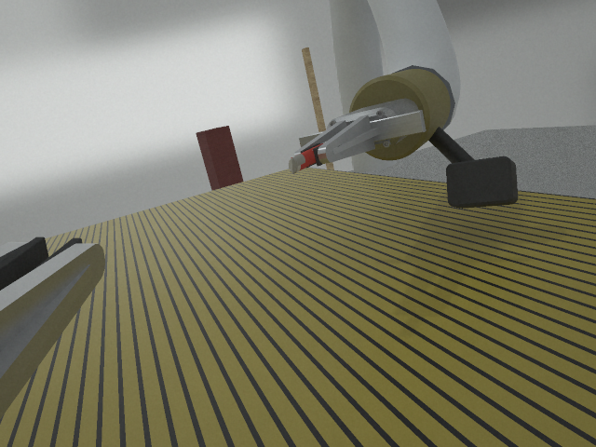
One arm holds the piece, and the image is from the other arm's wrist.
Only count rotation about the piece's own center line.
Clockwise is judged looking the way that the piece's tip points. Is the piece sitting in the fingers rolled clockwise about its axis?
No
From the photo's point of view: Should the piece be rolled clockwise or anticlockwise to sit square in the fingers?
Anticlockwise
